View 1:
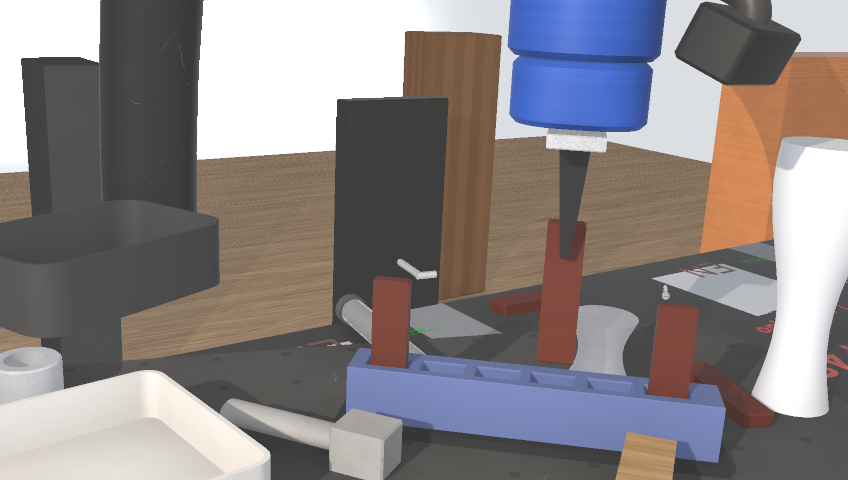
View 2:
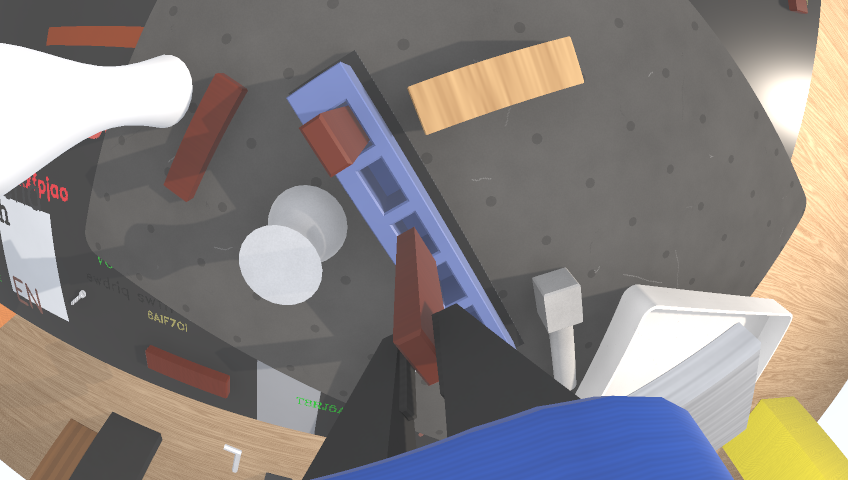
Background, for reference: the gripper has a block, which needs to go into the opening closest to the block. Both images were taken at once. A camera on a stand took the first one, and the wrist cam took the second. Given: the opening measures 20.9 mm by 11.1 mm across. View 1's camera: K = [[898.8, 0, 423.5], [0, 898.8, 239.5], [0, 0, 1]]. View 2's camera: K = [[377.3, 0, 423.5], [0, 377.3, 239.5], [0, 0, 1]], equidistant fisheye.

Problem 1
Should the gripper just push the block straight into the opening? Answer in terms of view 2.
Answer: Yes. It's lined up and straight, so slide it straight in.
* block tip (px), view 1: (554, 360)
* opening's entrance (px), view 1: (553, 379)
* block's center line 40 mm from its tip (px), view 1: (561, 282)
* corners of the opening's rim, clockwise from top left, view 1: (532, 372), (575, 377), (575, 386), (531, 381)
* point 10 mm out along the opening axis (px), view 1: (555, 360)
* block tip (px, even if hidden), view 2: (416, 247)
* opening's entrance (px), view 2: (415, 238)
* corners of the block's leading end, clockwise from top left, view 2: (400, 236), (413, 228), (432, 259), (419, 266)
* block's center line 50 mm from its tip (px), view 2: (422, 317)
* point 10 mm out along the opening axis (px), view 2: (416, 248)
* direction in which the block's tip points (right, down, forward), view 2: [-0.05, -0.38, 0.92]
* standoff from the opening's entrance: 10 mm
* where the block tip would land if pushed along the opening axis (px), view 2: (416, 238)
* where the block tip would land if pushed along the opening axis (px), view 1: (553, 379)
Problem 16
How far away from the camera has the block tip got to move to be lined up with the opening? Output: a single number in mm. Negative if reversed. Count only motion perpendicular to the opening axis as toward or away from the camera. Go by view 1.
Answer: 0
